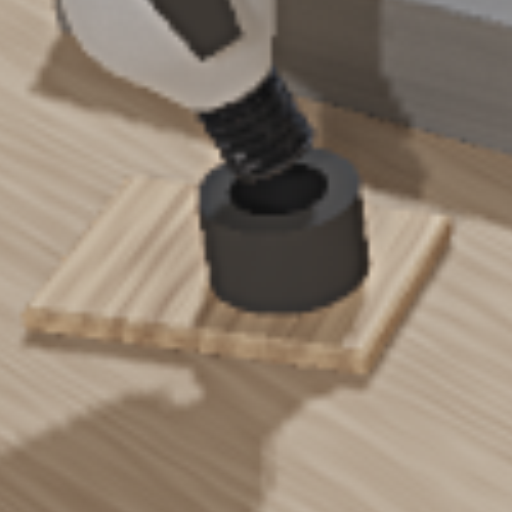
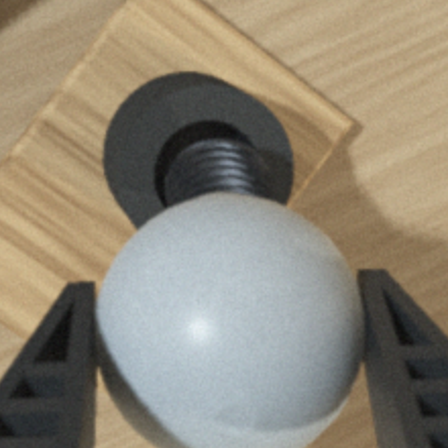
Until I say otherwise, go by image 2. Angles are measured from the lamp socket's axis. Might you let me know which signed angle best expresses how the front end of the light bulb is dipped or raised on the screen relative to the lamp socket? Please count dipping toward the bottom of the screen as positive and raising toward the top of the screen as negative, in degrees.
-20°
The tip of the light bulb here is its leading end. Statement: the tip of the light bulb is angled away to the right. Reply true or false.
true
